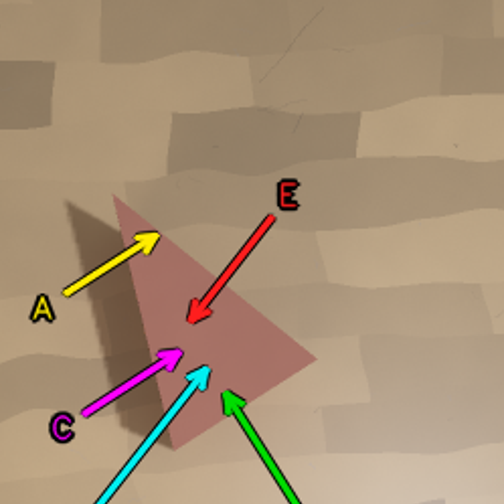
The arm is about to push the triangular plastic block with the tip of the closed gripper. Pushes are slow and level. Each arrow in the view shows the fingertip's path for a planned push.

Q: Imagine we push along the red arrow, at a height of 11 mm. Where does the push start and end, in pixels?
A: From (271, 217) to (191, 319)

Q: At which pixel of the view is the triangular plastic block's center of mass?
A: (199, 344)

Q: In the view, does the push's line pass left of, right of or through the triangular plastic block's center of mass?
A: Left of it

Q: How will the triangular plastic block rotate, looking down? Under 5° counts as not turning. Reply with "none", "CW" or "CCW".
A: CCW
